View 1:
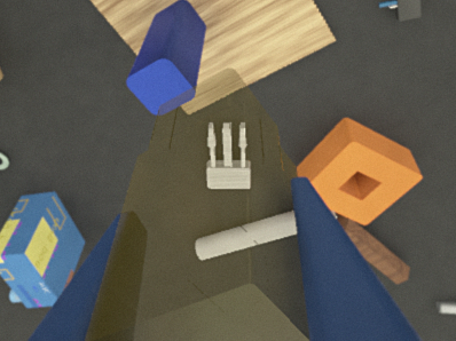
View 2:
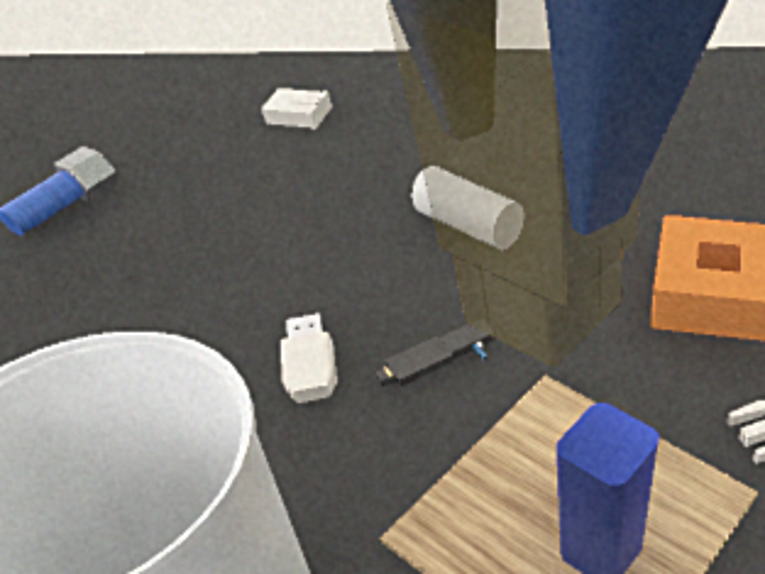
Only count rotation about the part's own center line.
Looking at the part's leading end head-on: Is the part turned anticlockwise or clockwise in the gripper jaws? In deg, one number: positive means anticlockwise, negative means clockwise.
-15

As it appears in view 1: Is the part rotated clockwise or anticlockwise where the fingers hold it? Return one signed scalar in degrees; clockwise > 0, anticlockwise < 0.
-15
